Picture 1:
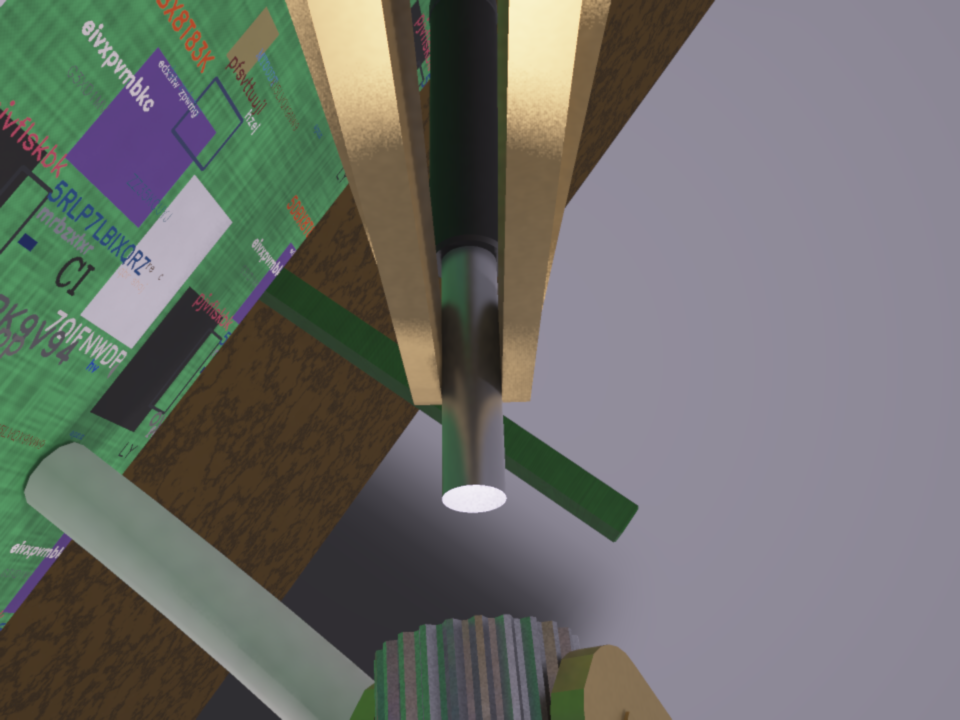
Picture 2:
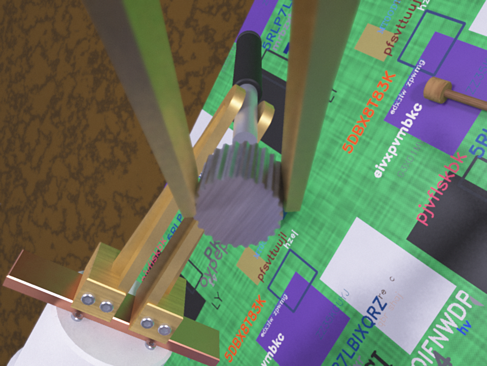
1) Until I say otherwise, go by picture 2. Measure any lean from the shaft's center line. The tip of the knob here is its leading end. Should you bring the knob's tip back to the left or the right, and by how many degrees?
The left, 4°
